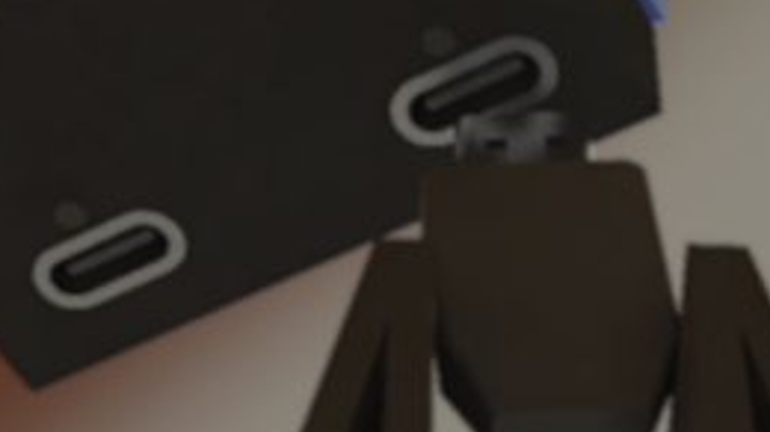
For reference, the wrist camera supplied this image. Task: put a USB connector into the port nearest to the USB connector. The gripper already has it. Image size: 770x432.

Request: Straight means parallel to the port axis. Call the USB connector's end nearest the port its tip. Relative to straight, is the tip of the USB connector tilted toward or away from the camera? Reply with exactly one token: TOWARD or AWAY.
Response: TOWARD
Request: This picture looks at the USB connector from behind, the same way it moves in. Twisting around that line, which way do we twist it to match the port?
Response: Counterclockwise.
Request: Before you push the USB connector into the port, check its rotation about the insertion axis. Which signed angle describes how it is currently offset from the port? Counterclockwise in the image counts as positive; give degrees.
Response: -30°
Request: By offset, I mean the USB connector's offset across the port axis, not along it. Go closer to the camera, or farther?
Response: Closer.
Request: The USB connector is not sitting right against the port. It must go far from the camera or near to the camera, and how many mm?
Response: Near to the camera, by 2 mm.
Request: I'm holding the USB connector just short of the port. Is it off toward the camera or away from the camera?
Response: It's off away from the camera.
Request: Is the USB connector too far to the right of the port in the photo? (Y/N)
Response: Y
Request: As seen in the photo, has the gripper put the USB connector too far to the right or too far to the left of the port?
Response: It has put it too far to the right.
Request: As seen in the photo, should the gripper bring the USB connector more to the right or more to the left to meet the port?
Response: It should bring it more to the left.
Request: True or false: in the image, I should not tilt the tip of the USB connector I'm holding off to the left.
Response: True
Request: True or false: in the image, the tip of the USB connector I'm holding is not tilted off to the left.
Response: False
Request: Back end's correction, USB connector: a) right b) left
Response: b
